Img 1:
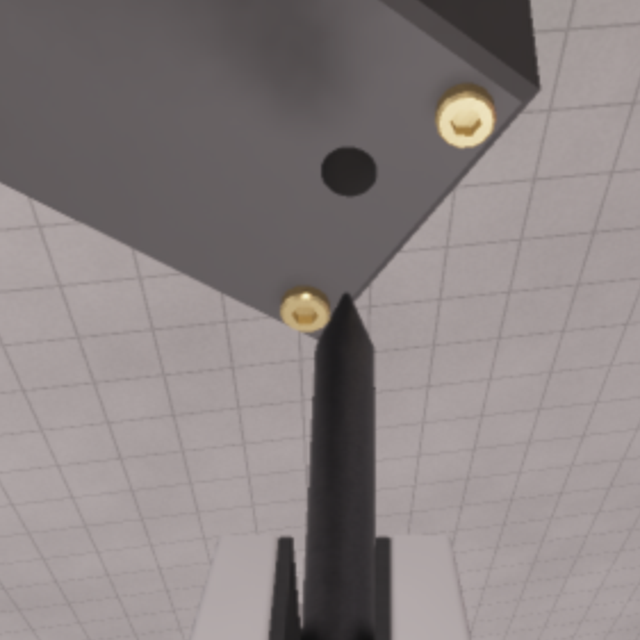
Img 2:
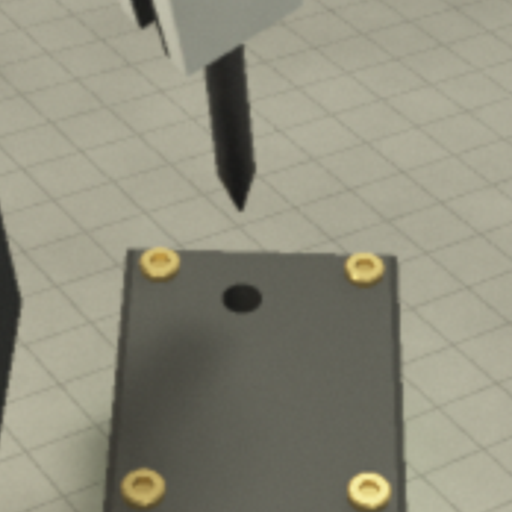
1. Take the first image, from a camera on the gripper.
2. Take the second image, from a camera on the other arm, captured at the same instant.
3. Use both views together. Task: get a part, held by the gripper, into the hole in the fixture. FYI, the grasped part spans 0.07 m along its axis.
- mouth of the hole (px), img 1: (349, 172)
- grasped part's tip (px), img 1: (346, 295)
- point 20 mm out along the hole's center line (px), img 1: (345, 305)
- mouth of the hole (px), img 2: (241, 298)
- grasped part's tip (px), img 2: (240, 209)
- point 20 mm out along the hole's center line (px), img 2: (244, 205)
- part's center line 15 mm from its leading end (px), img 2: (232, 139)
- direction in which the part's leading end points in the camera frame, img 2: [0.00, 0.68, 0.73]
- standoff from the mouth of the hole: 19.3 mm
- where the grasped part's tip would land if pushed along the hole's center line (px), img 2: (238, 299)
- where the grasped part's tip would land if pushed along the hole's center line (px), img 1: (349, 167)

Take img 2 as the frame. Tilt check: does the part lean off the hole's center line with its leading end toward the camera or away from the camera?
away

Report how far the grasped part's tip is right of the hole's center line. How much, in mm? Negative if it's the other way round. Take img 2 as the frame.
-0.5

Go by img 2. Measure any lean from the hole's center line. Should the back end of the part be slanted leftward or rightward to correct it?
It should be slanted rightward.

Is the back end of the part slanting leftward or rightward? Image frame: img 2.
It slants leftward.
